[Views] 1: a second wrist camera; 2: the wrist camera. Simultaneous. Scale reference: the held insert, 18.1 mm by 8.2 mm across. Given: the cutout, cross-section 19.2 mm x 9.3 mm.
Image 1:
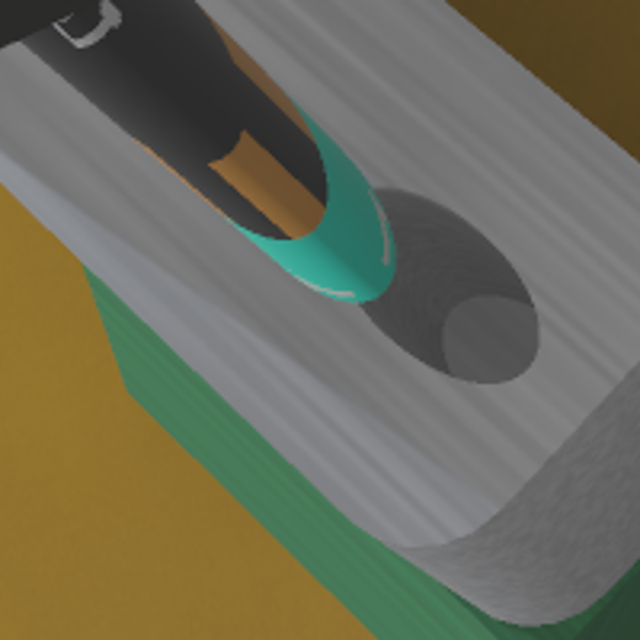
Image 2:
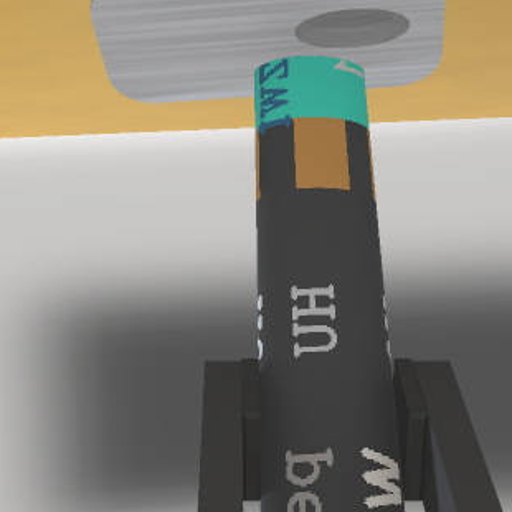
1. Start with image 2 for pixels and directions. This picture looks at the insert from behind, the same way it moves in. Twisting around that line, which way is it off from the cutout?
Clockwise.
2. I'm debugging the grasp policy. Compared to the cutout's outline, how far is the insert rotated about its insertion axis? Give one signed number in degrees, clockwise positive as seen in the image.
6°
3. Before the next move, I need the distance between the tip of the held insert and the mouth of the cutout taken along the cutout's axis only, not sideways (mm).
6.6 mm
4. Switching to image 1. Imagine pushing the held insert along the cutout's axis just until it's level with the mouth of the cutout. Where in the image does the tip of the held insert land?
(345, 239)
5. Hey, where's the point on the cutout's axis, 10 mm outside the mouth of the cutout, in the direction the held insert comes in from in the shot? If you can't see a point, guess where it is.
(384, 236)
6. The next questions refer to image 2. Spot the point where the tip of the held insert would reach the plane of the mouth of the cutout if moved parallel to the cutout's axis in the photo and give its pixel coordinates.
(307, 39)
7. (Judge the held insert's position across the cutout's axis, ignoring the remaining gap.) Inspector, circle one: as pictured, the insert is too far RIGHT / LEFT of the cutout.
Left
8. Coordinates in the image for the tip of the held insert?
(308, 68)
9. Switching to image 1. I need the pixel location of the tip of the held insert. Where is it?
(311, 207)
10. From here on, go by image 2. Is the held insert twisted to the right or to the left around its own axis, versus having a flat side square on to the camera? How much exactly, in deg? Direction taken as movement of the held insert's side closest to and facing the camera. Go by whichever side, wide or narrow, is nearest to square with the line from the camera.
Right, 5°
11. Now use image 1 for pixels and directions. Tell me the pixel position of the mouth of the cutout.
(433, 284)
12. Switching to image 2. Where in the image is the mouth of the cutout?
(352, 28)
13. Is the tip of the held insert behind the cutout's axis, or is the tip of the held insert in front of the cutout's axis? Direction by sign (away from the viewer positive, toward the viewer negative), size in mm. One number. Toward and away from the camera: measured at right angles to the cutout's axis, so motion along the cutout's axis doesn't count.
1.7
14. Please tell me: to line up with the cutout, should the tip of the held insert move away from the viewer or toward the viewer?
Toward
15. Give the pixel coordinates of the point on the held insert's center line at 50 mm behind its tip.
(323, 339)
